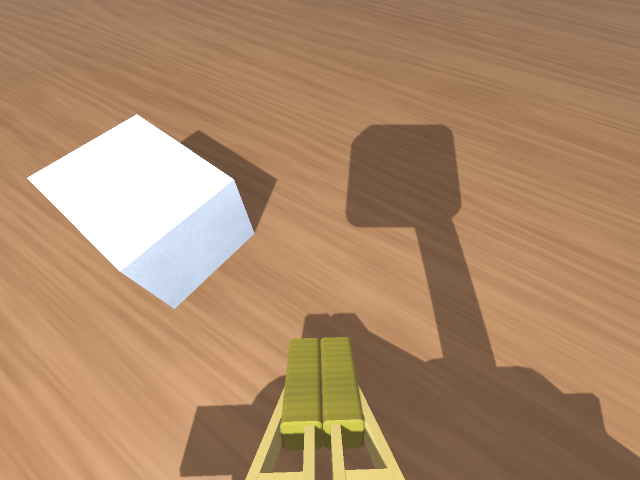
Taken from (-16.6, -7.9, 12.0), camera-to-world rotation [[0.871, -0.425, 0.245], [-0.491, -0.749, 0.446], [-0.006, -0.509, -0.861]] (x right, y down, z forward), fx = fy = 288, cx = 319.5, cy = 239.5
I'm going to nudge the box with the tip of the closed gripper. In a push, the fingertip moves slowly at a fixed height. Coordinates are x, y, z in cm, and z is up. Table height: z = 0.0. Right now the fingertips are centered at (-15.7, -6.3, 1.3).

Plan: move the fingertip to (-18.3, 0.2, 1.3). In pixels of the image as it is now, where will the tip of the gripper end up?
(195, 243)

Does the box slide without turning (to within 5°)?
Yes

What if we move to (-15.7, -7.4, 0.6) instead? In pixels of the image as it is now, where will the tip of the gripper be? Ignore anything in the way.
(337, 380)

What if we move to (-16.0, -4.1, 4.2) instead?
(275, 268)
